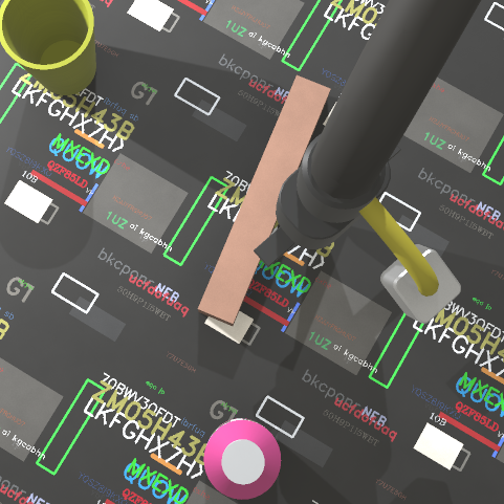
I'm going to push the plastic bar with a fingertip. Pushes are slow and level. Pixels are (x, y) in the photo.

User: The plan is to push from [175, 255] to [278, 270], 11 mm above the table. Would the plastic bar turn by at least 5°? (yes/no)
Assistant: yes
